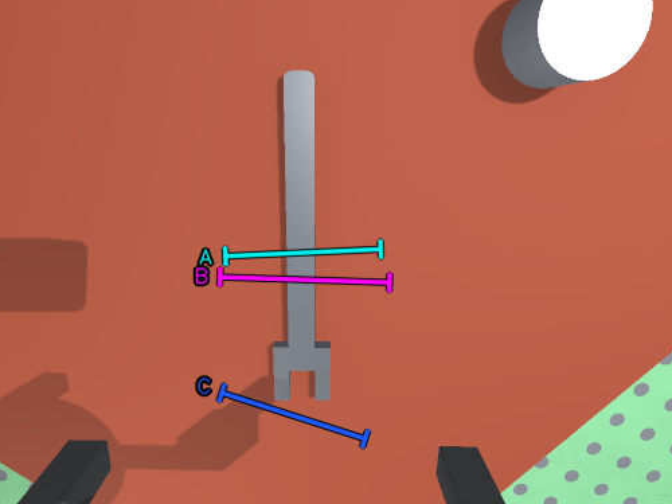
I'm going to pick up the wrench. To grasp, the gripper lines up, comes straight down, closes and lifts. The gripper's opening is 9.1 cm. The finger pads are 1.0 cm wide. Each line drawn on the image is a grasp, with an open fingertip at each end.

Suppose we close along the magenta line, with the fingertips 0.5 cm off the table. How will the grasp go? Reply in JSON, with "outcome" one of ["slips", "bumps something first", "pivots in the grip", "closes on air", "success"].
{"outcome": "success"}
